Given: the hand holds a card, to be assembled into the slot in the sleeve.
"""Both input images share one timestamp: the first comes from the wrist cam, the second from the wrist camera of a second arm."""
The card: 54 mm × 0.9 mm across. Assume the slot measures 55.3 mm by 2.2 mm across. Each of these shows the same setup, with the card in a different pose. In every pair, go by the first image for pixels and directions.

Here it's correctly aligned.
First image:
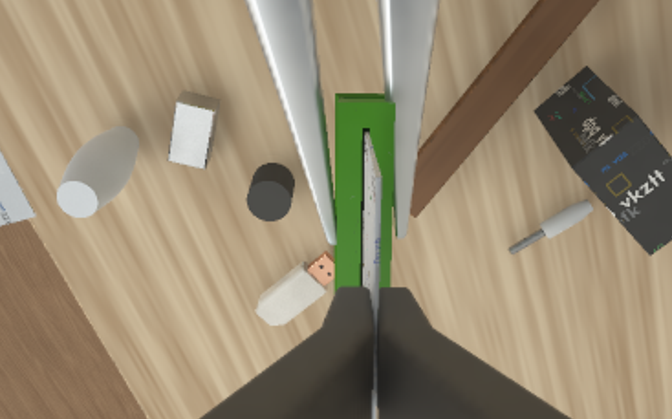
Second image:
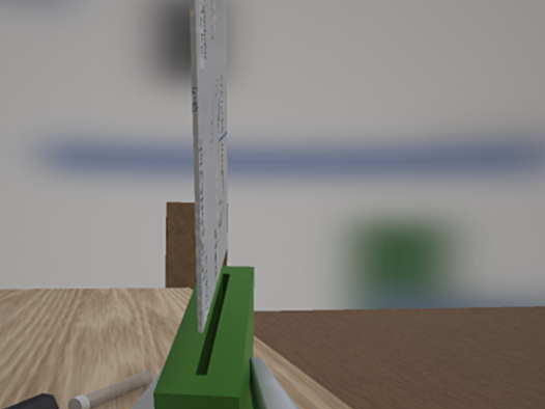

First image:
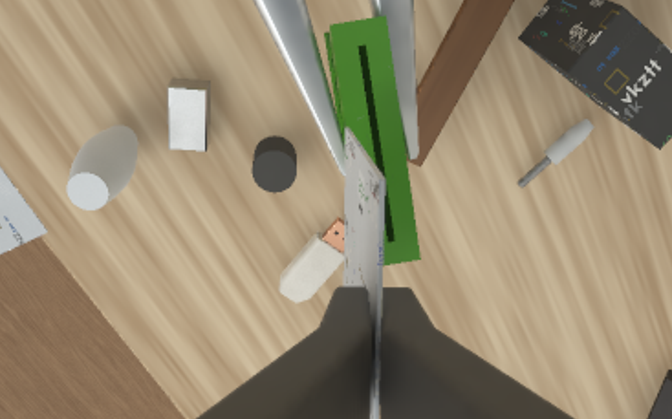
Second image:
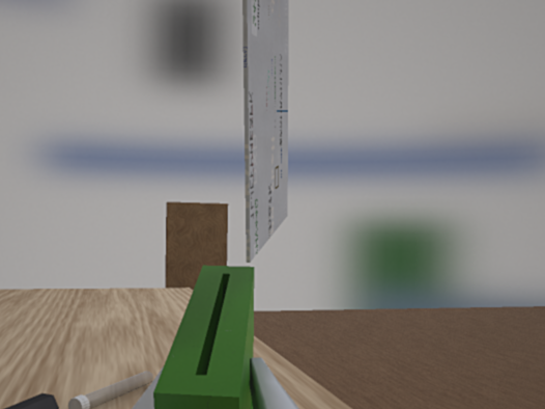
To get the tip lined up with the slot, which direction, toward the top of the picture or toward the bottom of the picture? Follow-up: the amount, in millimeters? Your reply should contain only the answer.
up, 21 mm
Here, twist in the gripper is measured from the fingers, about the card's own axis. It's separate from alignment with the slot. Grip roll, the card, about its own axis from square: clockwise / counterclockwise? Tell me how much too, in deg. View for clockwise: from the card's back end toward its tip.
0°
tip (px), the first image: (345, 229)
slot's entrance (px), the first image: (377, 146)
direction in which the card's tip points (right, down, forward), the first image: [-0.07, -0.28, 0.96]

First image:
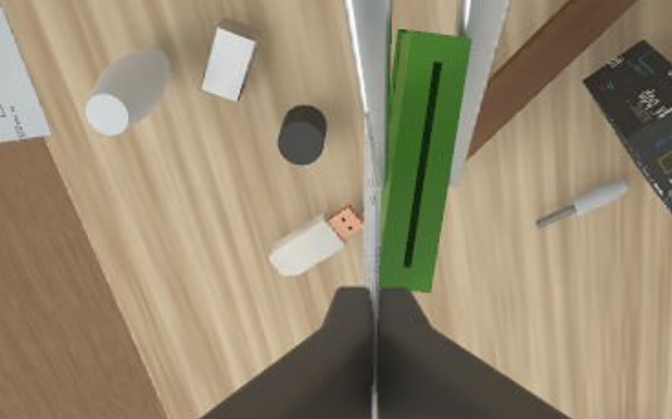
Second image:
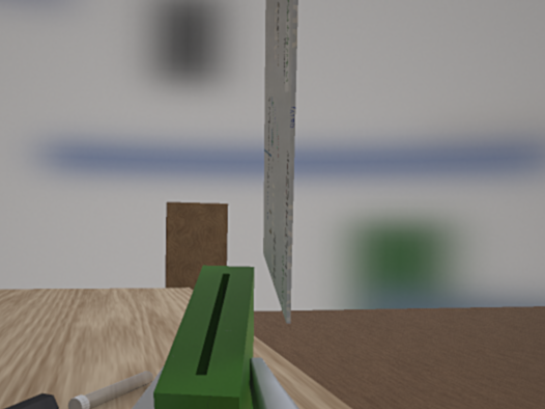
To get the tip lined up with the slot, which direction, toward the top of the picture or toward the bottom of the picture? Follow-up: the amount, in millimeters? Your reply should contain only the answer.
up, 12 mm
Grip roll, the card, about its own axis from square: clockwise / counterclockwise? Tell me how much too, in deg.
0°
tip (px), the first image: (364, 214)
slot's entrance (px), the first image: (421, 168)
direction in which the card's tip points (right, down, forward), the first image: [0.00, -0.33, 0.94]
